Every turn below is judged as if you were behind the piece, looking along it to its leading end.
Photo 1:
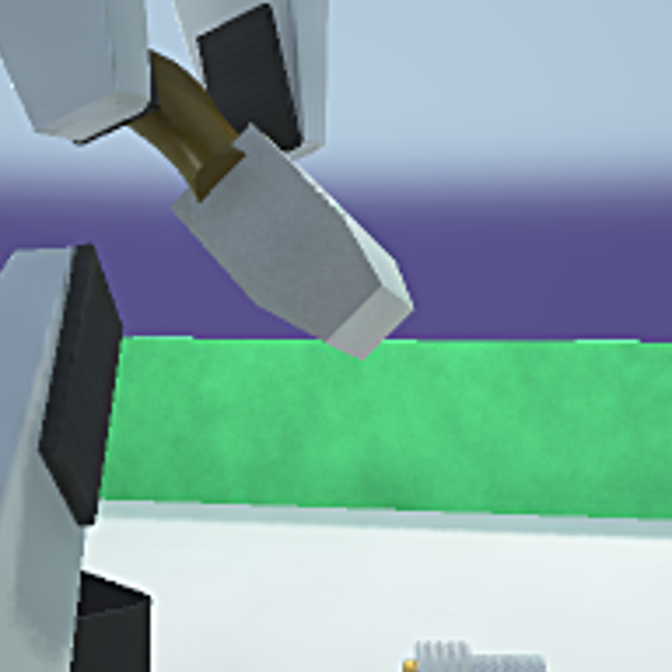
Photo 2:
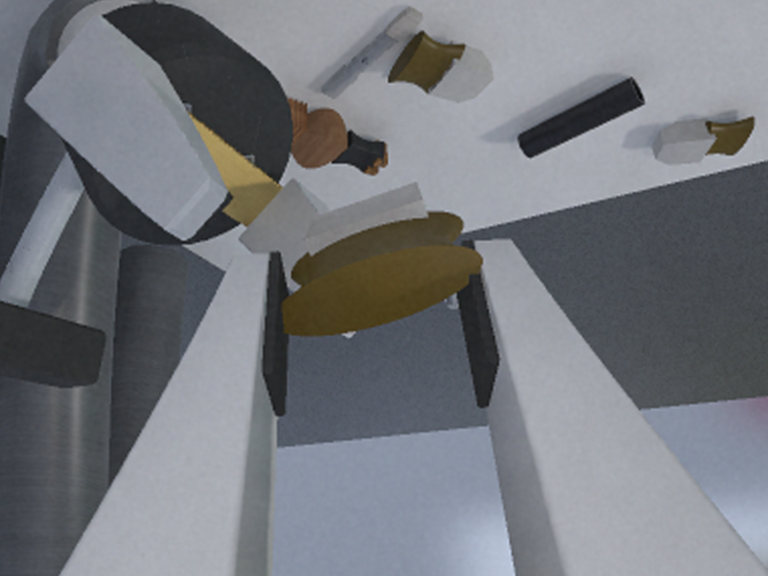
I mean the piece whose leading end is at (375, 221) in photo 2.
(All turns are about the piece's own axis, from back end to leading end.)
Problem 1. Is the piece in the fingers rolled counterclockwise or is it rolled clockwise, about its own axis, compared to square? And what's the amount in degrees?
16.2° counterclockwise
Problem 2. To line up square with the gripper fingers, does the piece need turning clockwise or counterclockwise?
clockwise
